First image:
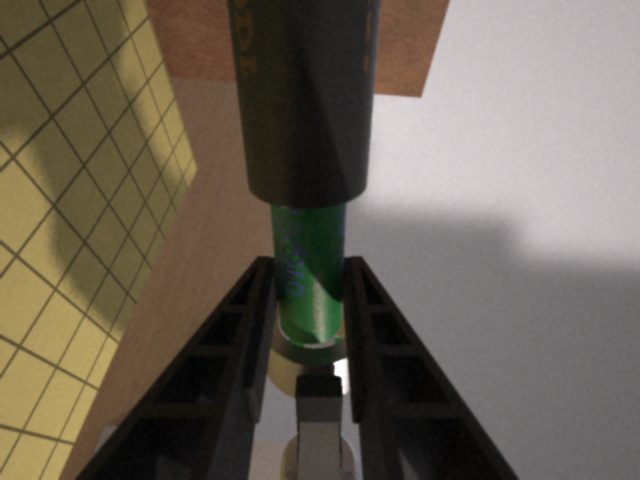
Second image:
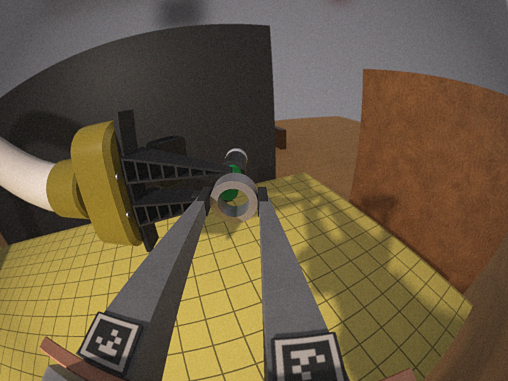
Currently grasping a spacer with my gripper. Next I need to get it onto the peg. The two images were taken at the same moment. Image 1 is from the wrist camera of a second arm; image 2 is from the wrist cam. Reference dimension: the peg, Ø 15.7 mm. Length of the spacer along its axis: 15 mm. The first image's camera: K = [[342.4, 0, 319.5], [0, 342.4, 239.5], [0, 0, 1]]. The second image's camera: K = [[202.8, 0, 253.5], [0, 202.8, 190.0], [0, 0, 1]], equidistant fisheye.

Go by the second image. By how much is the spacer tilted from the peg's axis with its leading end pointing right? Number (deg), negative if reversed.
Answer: 0
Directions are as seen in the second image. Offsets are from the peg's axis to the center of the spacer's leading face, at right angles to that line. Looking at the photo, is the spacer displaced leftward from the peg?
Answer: No
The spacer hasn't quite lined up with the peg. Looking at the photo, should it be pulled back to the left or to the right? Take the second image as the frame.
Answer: It should be pulled back to the left.
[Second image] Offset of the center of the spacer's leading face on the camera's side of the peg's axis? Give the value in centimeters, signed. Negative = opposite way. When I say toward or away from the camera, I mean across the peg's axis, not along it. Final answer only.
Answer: 0.25
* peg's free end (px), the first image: (310, 320)
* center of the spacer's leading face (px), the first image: (315, 319)
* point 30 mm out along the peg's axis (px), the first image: (312, 392)
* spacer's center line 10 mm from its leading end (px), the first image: (315, 343)
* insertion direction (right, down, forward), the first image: [0.00, -0.85, -0.52]
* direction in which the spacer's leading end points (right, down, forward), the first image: [0.00, -0.85, -0.52]
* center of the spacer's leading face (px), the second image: (235, 193)
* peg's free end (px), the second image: (227, 191)
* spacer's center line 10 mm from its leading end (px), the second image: (234, 200)
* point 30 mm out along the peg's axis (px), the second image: (221, 212)
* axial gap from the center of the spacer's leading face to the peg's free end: 0.56 cm
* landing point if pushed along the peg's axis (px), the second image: (235, 189)
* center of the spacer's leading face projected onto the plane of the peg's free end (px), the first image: (314, 303)
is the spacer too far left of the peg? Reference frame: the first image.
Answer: no
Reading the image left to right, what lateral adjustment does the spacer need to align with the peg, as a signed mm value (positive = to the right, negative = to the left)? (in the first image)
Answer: -1.2 mm
